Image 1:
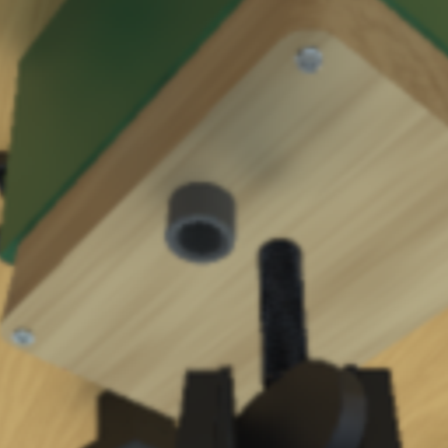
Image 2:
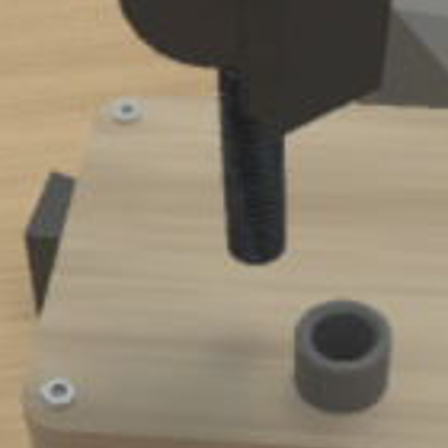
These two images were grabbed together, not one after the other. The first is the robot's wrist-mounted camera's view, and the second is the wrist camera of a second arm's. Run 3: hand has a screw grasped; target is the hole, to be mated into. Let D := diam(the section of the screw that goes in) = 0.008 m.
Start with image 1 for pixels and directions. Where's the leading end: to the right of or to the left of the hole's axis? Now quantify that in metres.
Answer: 0.0143 m right
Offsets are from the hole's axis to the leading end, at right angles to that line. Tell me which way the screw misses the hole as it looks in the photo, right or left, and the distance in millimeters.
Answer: Right, 14.3 millimeters
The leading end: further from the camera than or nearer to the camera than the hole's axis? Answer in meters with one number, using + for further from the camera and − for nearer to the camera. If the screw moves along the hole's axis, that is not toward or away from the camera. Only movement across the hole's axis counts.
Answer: -0.0045
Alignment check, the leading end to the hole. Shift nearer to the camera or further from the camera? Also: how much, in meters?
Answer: 0.0045 m further
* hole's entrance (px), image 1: [200, 241]
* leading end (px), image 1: [279, 252]
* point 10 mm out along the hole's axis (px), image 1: [197, 281]
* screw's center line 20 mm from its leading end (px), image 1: [283, 341]
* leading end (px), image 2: [256, 246]
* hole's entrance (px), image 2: [343, 333]
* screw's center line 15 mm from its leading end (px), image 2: [253, 155]
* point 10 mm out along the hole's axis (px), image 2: [346, 279]
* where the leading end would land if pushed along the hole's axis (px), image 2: [257, 279]
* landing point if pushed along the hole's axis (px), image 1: [279, 227]
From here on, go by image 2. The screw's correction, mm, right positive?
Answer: 11.5 mm
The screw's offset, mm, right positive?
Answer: -11.5 mm
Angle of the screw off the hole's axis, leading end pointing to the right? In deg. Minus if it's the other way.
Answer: 1
